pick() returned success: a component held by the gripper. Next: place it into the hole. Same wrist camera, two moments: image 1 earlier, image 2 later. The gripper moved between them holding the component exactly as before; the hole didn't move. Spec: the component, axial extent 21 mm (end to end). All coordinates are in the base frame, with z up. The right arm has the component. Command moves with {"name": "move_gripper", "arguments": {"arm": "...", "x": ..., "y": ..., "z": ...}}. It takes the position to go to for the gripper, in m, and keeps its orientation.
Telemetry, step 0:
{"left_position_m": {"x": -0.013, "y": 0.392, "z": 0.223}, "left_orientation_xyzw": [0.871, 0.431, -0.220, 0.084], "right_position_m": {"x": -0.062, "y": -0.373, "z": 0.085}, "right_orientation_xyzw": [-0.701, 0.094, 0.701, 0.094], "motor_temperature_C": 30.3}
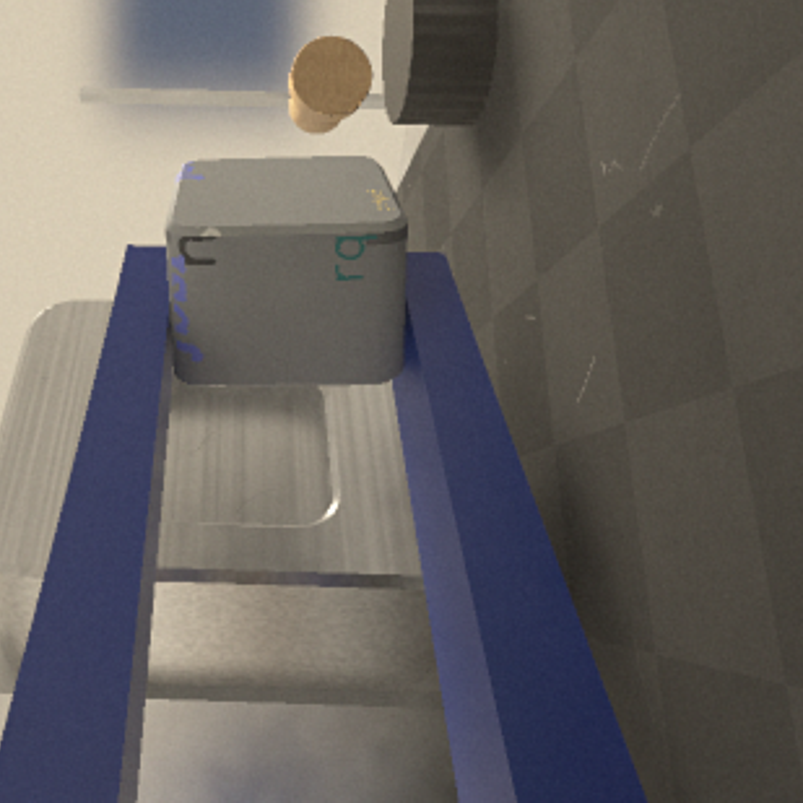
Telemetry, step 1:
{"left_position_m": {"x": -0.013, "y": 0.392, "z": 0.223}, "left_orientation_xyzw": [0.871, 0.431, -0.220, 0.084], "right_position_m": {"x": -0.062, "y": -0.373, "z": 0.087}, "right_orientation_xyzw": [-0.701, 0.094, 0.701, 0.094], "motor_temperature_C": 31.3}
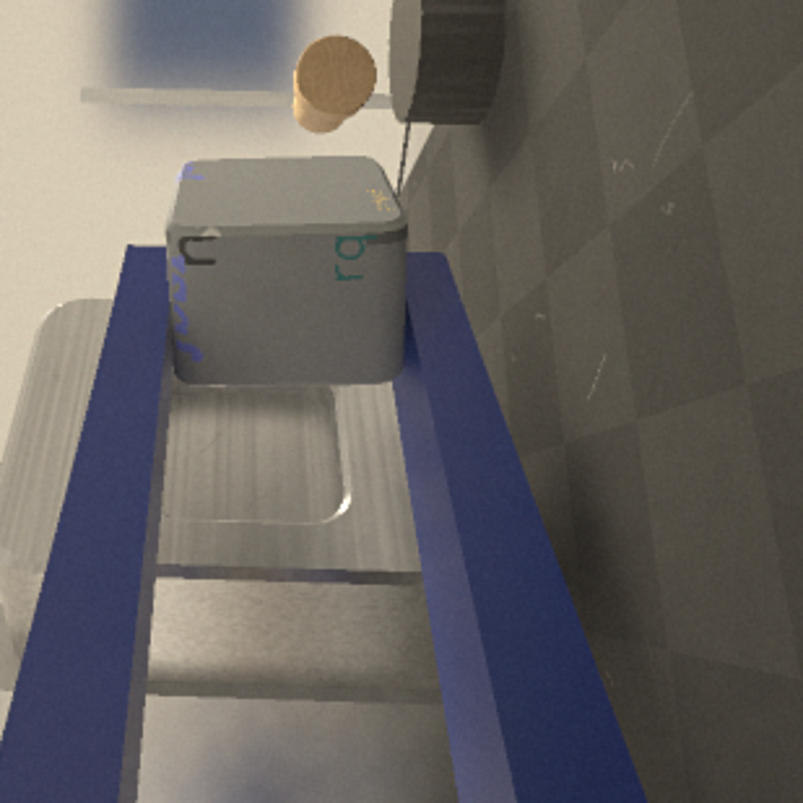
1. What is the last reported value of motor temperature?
31.3 C
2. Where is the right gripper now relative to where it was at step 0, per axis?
{"x": 0.000, "y": 0.000, "z": 0.002}
